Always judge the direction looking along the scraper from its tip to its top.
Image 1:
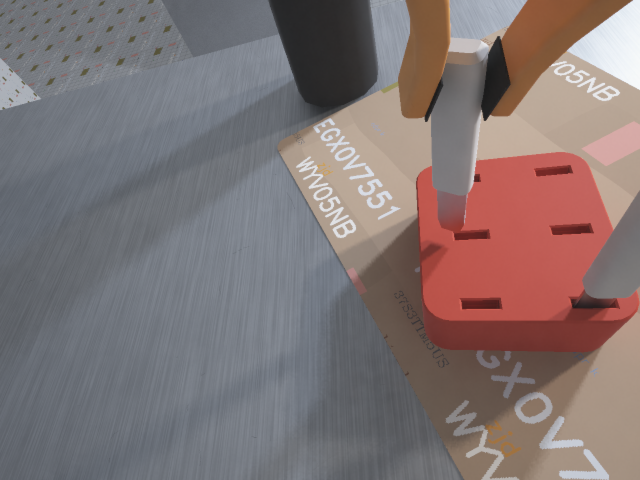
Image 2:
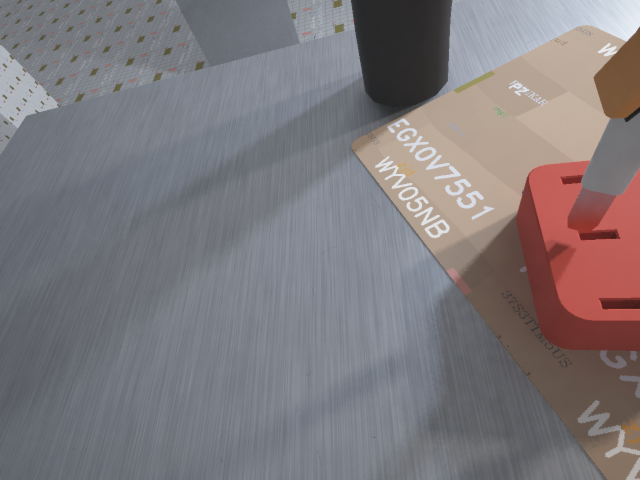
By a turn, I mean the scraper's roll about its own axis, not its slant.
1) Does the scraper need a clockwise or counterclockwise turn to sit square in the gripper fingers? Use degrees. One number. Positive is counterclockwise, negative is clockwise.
-32
